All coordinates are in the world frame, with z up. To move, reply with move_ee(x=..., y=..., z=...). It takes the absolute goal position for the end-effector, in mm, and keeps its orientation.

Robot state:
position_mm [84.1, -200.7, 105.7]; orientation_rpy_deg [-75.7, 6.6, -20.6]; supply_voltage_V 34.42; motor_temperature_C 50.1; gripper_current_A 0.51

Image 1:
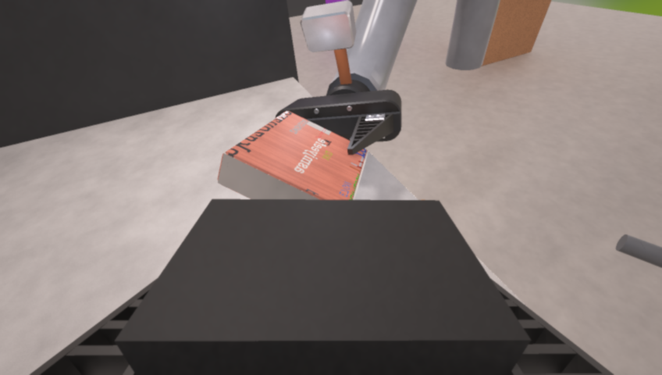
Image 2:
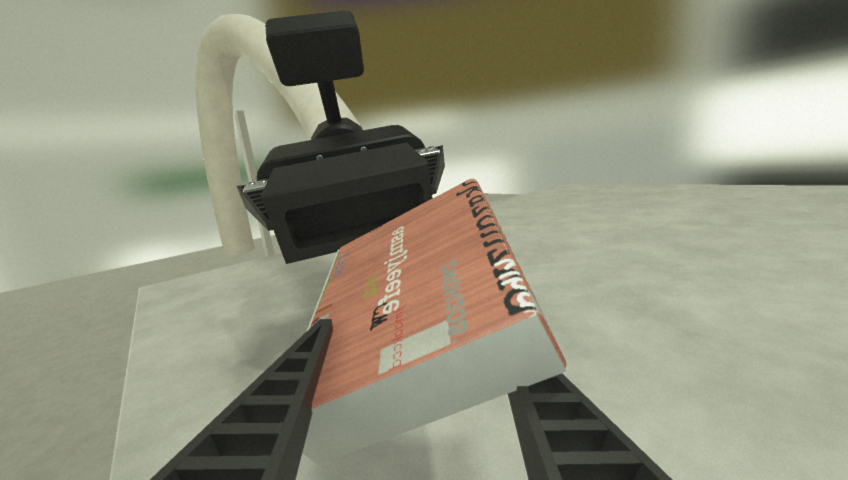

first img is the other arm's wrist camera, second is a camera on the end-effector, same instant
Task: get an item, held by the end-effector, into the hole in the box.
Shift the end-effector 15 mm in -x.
move_ee(x=69.1, y=-200.7, z=105.7)
